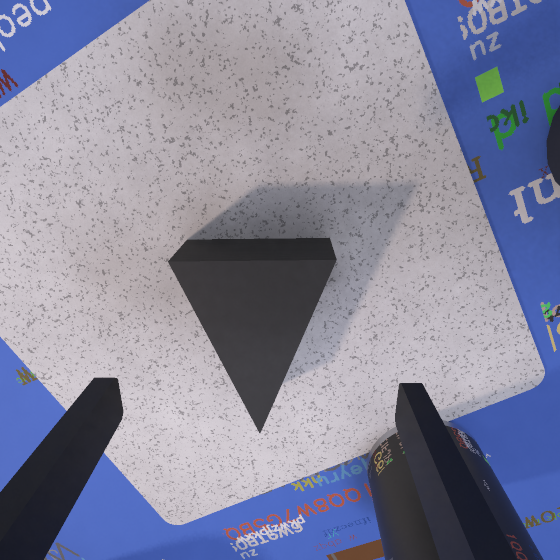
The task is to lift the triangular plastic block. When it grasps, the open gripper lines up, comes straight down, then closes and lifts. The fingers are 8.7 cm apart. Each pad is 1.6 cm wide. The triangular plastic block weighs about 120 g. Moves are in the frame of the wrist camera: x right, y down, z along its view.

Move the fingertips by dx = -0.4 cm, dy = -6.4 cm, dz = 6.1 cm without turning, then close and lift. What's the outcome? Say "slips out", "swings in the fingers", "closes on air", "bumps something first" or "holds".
closes on air
